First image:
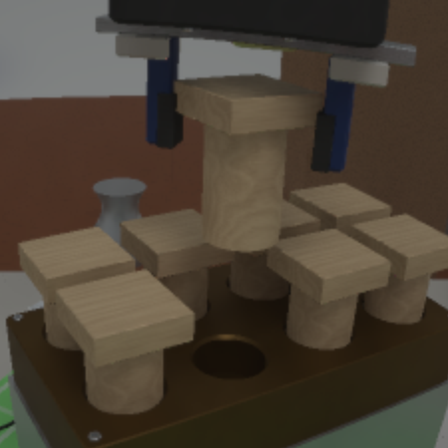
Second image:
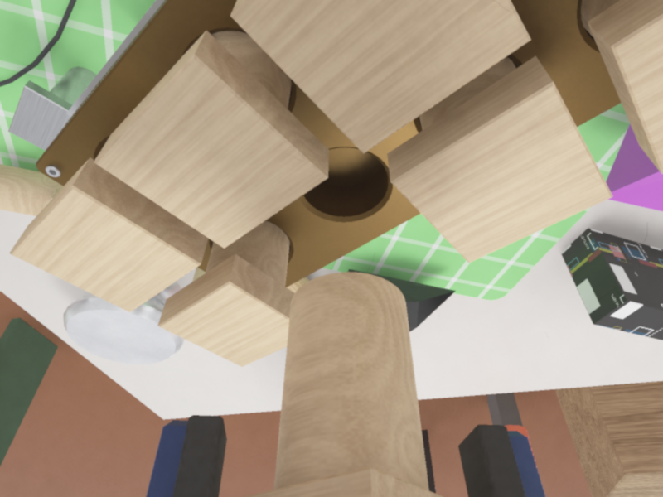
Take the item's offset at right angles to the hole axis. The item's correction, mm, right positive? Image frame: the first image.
-0.9 mm
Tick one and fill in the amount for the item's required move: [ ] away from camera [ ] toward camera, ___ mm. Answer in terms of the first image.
Toward camera, 3.7 mm
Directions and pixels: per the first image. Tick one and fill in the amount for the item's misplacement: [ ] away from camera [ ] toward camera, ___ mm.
Away from camera, 3.7 mm
